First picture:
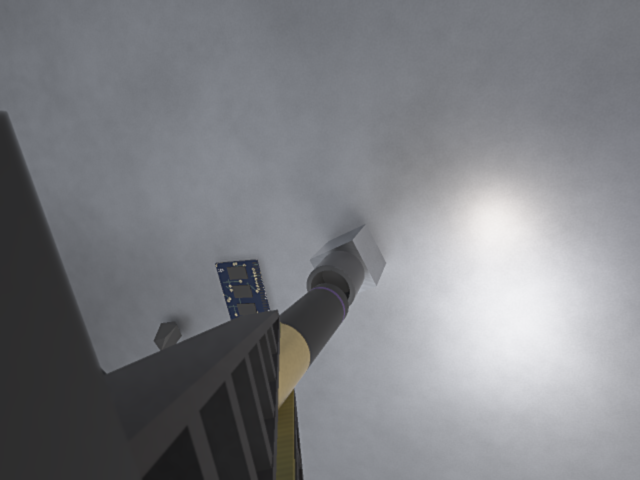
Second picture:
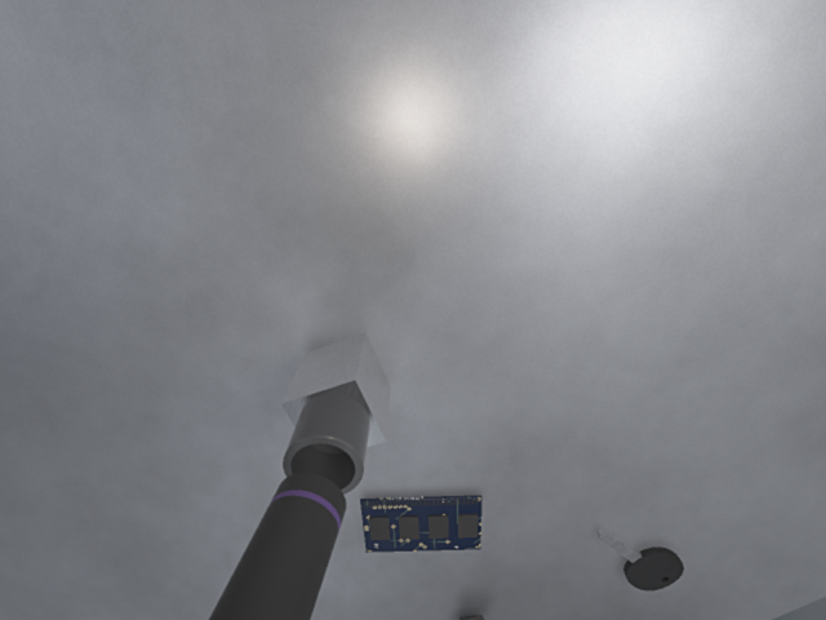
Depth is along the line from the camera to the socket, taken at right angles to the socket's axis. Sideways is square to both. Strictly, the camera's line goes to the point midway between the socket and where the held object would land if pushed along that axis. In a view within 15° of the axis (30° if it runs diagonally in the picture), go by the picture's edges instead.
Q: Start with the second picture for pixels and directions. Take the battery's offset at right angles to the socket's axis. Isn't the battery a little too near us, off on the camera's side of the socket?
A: Yes
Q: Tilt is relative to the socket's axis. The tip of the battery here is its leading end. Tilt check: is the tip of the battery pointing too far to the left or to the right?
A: right
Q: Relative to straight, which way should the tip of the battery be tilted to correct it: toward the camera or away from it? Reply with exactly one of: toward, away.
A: away
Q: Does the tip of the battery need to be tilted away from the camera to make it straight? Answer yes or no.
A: yes
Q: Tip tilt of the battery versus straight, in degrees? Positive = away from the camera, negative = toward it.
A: -2°
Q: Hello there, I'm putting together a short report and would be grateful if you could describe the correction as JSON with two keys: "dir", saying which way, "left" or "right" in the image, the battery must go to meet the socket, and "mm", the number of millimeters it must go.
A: {"dir": "right", "mm": 0.7}
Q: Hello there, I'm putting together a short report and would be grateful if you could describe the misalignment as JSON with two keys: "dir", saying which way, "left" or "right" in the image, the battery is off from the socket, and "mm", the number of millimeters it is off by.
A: {"dir": "left", "mm": 0.7}
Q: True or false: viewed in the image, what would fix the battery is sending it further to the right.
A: True
